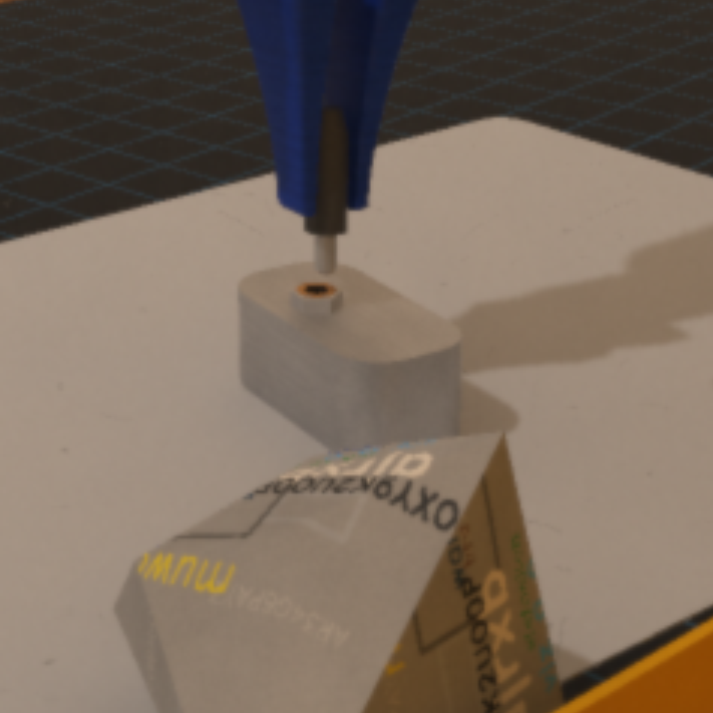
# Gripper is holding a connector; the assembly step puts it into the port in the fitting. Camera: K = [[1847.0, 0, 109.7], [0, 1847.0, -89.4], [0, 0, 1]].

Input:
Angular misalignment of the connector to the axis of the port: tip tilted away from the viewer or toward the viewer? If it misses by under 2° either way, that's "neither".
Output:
toward

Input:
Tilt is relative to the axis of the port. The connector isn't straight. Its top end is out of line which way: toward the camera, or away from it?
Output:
away
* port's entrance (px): x=316, y=289
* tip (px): x=325, y=272
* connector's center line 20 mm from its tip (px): x=326, y=195
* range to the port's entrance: 48.8 cm
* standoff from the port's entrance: 5 mm
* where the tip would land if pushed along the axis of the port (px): x=325, y=291
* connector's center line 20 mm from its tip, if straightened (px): x=324, y=197
